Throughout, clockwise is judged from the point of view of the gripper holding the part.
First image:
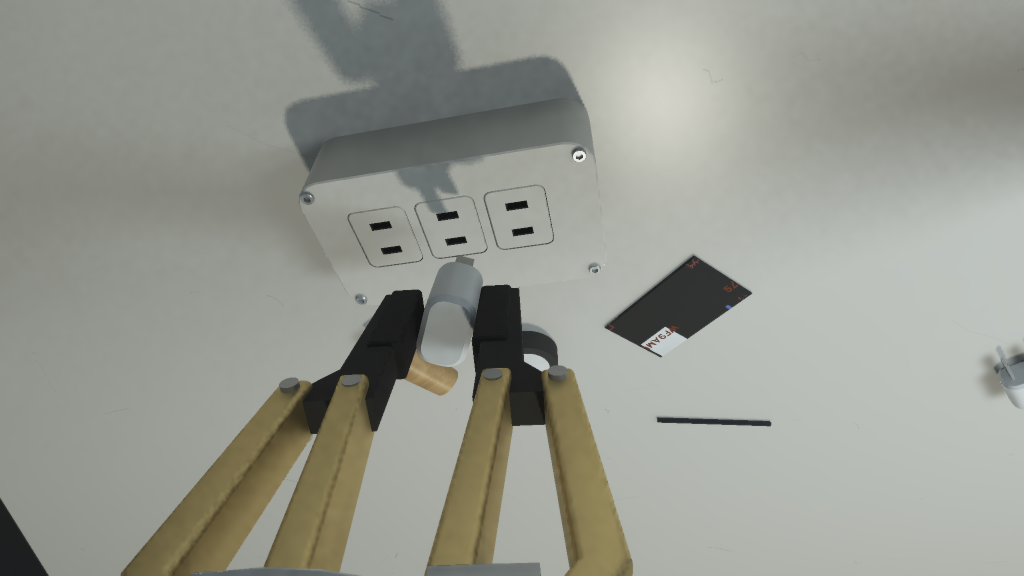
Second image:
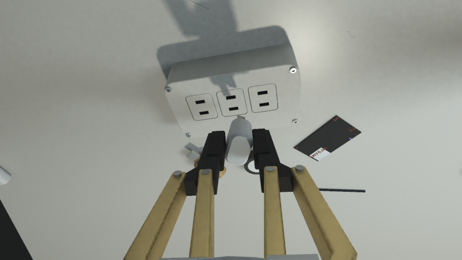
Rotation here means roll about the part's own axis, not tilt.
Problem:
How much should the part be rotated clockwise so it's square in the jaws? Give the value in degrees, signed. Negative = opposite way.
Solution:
-19

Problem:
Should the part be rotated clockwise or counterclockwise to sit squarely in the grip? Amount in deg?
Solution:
19° counterclockwise
